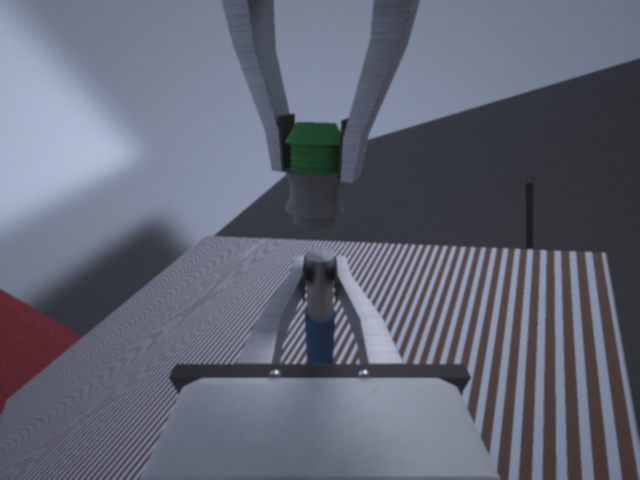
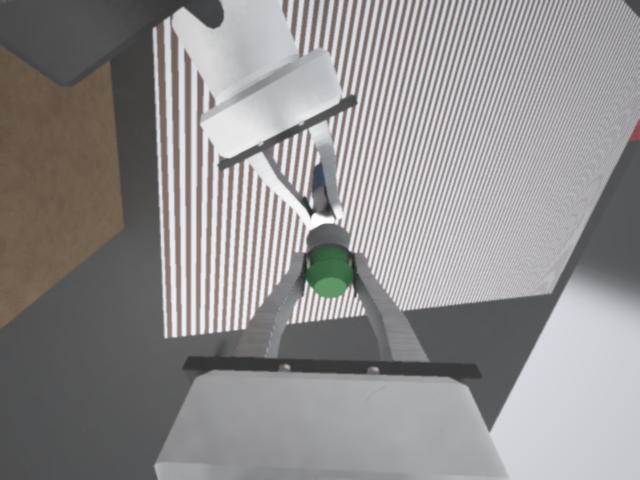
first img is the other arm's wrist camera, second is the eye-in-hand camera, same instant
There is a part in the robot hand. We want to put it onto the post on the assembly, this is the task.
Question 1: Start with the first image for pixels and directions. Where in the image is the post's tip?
[320, 253]
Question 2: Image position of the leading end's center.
[314, 221]
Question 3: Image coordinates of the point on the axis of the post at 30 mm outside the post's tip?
[320, 210]
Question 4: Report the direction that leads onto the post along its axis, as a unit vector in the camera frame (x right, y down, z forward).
[0.00, 0.86, 0.50]
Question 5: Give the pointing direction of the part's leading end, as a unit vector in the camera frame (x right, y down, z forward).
[-0.03, 0.90, 0.43]
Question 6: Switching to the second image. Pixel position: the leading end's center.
[327, 235]
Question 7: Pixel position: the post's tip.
[322, 220]
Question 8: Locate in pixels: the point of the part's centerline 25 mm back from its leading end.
[328, 256]
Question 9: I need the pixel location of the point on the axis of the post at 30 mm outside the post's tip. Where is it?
[322, 239]
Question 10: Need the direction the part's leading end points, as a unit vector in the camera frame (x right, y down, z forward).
[0.00, -0.64, 0.77]
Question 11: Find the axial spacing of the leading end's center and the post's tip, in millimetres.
22.0
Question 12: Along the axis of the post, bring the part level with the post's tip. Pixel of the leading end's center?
[327, 221]
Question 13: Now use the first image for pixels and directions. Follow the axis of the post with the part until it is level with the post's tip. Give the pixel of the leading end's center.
[314, 251]
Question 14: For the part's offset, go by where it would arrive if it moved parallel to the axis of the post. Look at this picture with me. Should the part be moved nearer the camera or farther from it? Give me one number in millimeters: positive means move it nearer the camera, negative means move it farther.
+2.7 mm
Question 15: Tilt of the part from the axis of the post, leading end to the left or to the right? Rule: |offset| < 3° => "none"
none
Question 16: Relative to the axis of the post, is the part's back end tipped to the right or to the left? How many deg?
2° right
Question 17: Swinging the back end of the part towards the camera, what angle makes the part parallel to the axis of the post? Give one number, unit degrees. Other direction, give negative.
5
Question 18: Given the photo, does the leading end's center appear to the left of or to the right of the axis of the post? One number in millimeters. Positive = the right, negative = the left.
-3.3
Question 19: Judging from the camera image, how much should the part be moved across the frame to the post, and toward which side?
3.3 mm toward the right
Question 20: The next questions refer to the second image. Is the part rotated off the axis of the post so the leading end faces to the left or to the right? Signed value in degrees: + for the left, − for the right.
0
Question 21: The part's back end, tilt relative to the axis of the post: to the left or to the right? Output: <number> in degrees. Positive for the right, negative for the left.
0
